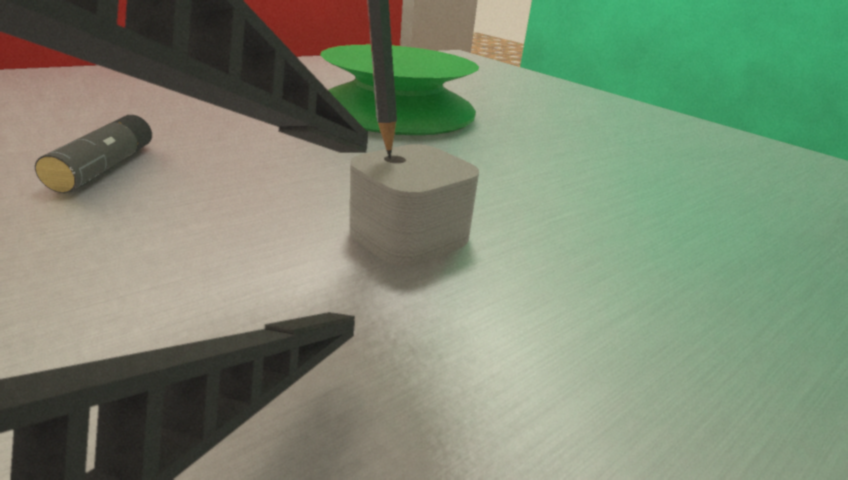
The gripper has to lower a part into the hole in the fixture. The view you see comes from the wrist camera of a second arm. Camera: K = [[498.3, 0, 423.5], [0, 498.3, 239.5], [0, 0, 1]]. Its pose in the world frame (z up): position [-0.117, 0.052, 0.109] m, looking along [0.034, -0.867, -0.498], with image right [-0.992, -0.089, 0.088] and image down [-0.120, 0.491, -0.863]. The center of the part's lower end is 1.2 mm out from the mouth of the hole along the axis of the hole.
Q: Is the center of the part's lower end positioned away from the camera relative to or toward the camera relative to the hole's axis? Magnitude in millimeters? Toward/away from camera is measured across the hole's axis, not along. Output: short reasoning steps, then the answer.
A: Leading end at [389, 158], hole at [395, 159]
Gap along the axis ≈ 1.2 mm
Pushed straight in, it lands at [389, 161]
Its miss has a component of 2.4 px toward the camera
Scale that way ≈ 0.87 px/mm
Offset = 2.4 / 0.87 = 2.8 mm
So: Toward, 2.8 mm
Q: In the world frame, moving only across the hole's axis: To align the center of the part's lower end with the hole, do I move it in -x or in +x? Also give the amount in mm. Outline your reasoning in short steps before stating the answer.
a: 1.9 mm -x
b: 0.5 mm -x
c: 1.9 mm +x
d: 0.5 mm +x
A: Move right ≈ 2.2 mm, along [-0.99, -0.12, 0.00]
Move away from the camera ≈ 2.7 mm, along [0.12, -0.99, 0.00]
x: 2.2 × -0.99 + 2.7 × 0.12 = -1.9 mm
So: a
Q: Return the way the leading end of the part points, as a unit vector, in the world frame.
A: [-0.14, 0.07, -0.99]
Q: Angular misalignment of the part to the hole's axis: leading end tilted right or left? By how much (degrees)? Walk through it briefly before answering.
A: Leading end at [389, 158]
50 mm back along its center line: [379, 27]
If it were straight, that would be at [397, 29]
The difference has a component of 17.5 px left
At about 2.73 px/mm, that's 17.5 / 2.73 = 6.4 mm
Its upper end leans asin(6.4 / 50) = 7° that way, so its leading end points right
So: Right, 7°
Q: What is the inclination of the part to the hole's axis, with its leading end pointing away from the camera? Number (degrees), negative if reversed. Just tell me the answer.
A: -5
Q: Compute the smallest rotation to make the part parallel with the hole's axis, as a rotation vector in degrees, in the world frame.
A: [-4, -8, 0]
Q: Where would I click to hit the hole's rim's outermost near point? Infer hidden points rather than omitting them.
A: [394, 163]
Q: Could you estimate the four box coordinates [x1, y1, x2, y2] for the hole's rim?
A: [383, 155, 406, 163]
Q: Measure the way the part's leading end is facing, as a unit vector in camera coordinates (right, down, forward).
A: [0.04, 0.91, 0.42]
